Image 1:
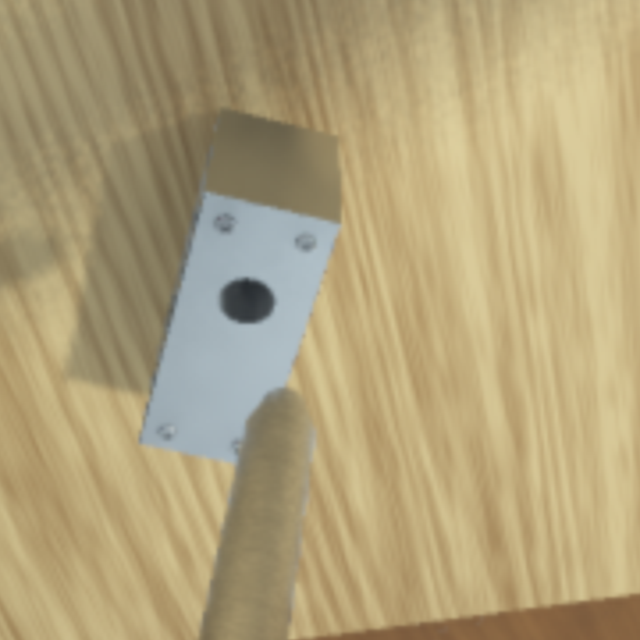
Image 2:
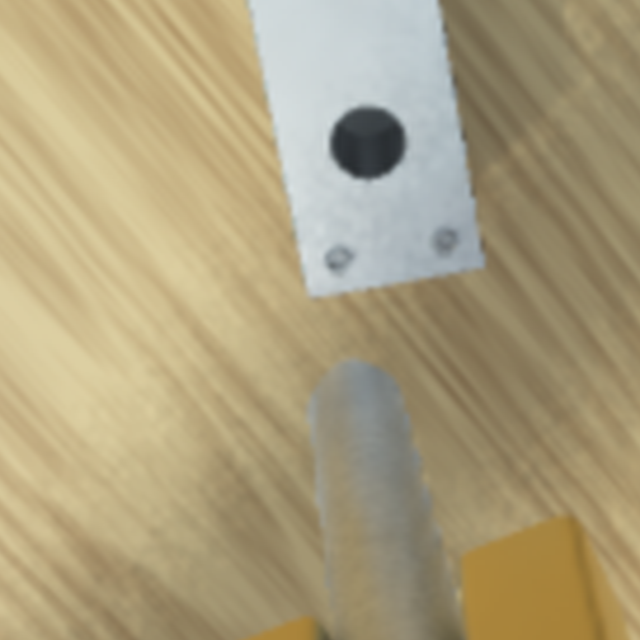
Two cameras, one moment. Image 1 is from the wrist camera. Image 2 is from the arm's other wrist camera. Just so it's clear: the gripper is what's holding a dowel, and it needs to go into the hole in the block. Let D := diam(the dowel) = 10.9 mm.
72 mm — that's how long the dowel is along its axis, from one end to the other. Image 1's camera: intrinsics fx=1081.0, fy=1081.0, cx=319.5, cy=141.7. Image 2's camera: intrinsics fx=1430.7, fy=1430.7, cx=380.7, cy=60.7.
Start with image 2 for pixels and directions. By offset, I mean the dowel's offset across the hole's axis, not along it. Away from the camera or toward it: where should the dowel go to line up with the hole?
Toward it
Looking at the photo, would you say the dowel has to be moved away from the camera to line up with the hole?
No
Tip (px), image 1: [284, 403]
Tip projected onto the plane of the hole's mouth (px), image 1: [292, 245]
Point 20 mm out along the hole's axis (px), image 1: [239, 367]
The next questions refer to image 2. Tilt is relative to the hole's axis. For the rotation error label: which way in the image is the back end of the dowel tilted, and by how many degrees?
Right, 4°
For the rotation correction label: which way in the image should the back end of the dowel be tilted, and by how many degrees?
Left, 4°
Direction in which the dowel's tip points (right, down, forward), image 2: [-0.10, -0.20, 0.97]
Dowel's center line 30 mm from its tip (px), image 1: [257, 559]
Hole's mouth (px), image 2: [368, 142]
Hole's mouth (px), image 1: [246, 301]
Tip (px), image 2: [352, 385]
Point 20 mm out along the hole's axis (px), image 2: [370, 187]
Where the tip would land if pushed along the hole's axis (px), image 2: [350, 248]
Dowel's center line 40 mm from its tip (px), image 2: [388, 573]
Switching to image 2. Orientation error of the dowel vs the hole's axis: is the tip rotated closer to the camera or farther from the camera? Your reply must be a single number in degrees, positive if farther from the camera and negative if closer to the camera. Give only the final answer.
2
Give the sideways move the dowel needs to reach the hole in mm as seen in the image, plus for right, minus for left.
+3.0 mm
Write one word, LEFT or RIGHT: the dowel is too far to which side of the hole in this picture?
LEFT
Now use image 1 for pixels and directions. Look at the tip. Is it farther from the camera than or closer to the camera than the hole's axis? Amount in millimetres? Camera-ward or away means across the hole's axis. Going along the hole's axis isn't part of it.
Closer, 14.2 mm
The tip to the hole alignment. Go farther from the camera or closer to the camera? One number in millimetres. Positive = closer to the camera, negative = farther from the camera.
-14.2
